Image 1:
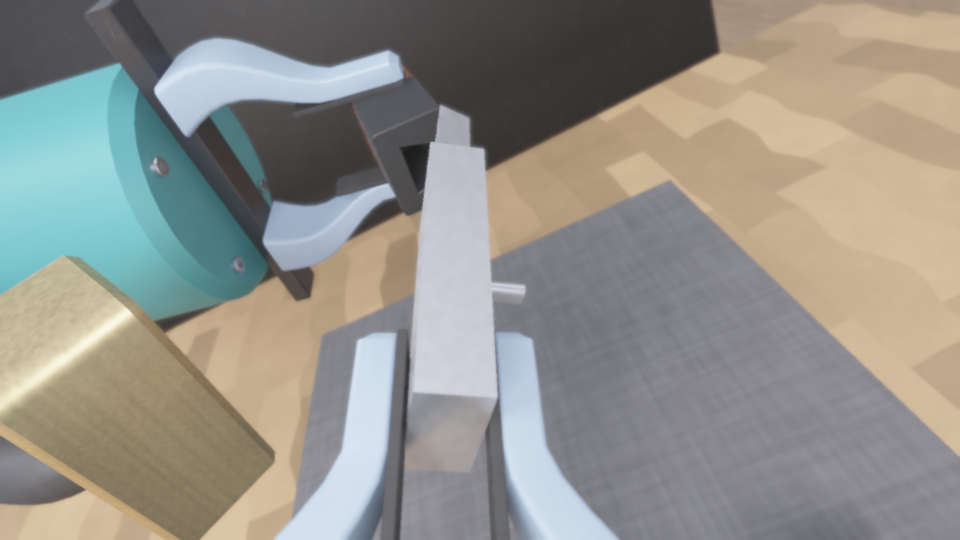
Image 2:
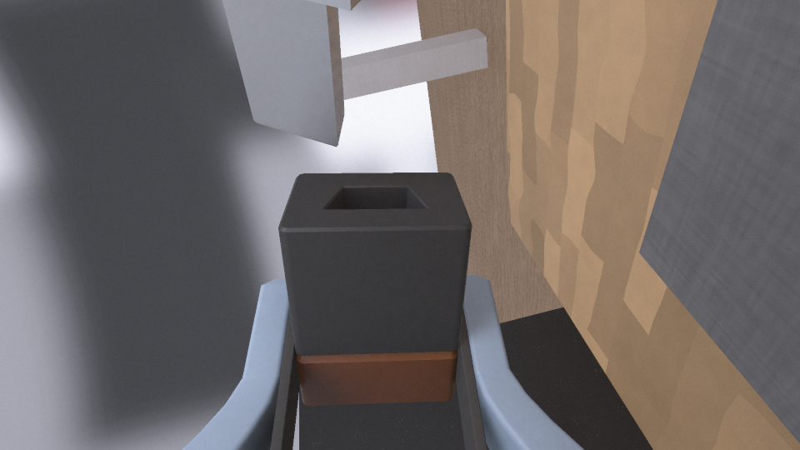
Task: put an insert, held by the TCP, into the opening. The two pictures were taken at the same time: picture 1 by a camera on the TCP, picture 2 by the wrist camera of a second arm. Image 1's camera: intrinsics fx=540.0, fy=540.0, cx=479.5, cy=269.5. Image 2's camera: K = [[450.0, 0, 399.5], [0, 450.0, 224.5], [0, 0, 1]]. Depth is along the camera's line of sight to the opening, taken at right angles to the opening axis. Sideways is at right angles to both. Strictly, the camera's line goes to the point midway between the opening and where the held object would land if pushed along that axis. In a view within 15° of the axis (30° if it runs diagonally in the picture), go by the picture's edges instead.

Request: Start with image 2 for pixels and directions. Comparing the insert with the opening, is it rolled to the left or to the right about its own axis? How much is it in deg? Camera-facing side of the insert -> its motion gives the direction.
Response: left, 23.3 degrees
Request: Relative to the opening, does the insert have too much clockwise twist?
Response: Yes.
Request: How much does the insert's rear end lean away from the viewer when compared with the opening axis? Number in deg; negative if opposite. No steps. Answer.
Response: -21.6
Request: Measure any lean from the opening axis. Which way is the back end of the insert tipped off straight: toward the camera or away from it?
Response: The back end is tipped toward the camera.
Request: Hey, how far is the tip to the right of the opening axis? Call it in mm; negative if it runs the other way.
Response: -9
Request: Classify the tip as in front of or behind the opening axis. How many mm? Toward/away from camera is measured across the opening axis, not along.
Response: behind, 8 mm
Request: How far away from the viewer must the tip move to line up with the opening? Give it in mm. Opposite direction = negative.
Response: -8
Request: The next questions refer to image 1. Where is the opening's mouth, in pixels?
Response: (422, 165)
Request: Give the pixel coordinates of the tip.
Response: (451, 132)
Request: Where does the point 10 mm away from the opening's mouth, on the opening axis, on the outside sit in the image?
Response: (435, 184)
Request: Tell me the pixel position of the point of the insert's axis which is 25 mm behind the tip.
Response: (449, 203)
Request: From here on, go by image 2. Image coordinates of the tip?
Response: (306, 121)
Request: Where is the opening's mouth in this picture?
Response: (375, 196)
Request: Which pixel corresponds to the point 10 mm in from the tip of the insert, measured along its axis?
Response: (297, 60)
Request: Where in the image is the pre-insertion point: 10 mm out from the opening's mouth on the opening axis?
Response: (374, 128)
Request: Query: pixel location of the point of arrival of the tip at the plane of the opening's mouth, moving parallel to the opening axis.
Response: (311, 175)
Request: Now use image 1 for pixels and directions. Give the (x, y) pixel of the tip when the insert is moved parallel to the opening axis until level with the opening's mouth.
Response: (438, 117)
